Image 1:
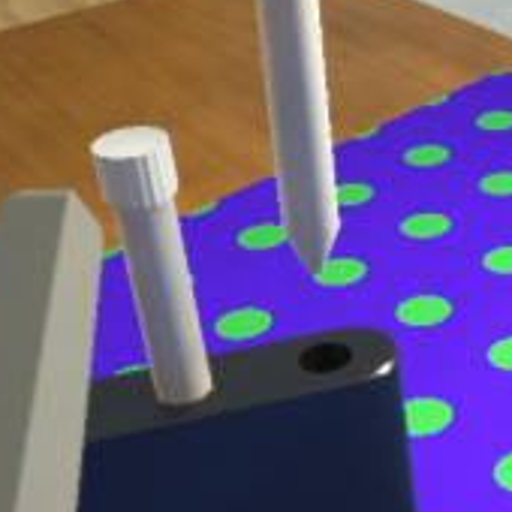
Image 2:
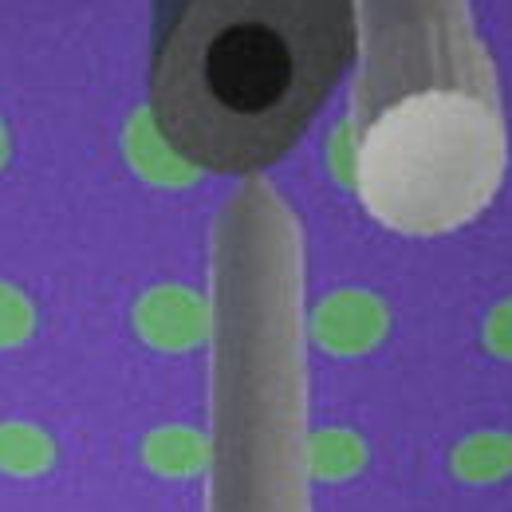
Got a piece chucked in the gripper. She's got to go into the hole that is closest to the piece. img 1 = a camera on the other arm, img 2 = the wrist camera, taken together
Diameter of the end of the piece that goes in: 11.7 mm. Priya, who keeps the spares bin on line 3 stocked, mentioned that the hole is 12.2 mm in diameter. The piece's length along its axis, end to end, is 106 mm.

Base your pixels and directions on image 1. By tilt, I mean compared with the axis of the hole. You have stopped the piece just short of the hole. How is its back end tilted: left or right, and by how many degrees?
Right, 2.2°
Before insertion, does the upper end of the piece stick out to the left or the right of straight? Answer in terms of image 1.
right
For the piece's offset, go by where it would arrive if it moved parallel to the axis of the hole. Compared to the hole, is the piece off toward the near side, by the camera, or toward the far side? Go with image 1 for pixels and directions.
Toward the far side, 1.1 mm.
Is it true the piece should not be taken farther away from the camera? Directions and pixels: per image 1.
Yes
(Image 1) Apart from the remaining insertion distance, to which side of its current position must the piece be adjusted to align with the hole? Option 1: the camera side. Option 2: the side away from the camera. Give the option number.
1
